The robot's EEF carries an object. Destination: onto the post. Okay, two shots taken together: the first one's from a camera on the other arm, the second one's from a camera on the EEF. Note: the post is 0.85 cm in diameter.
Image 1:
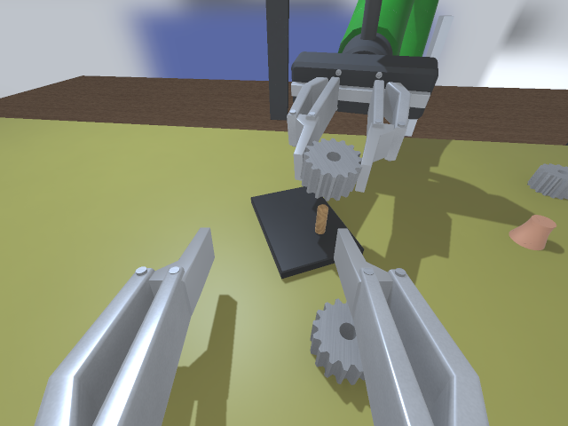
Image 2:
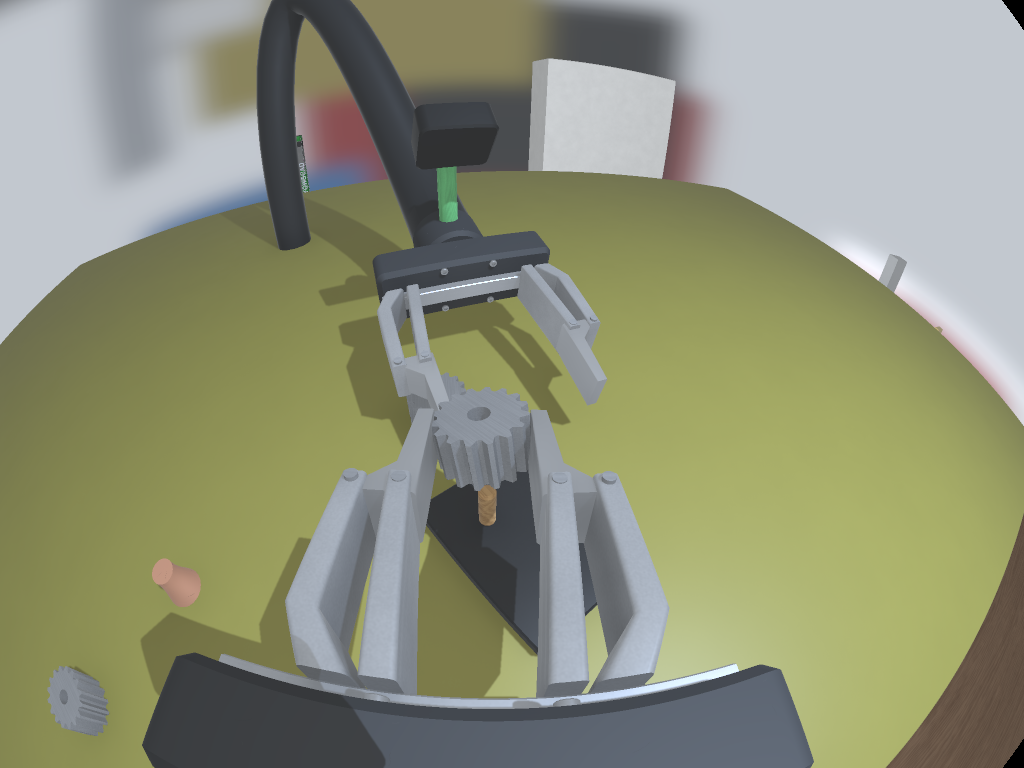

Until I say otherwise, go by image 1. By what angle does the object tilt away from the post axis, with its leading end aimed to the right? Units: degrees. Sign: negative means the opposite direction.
-6
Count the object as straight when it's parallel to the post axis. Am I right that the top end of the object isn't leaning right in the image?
No
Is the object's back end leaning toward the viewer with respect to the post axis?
yes
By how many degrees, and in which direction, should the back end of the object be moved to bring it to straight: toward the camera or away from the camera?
12°, away from the camera
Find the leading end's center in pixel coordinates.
(327, 180)
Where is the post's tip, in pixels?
(323, 206)
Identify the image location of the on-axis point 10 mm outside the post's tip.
(324, 196)
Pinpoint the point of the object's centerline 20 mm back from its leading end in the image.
(333, 158)
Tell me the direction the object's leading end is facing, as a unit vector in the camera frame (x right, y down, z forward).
[-0.05, 0.59, 0.80]
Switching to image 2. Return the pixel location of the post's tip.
(487, 490)
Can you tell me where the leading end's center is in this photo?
(486, 457)
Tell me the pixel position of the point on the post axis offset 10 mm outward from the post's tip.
(487, 478)
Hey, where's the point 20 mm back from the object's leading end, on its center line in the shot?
(479, 417)
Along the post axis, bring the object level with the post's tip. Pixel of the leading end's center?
(486, 489)
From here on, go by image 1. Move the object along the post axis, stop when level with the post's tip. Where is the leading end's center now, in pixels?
(323, 207)
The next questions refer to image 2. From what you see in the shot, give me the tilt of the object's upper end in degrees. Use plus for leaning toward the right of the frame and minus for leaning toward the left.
-7°
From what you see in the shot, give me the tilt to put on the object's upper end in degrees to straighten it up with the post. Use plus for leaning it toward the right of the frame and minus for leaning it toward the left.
7°
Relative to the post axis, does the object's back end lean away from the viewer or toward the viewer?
away
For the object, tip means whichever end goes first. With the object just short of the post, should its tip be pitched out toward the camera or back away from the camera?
Back away from the camera
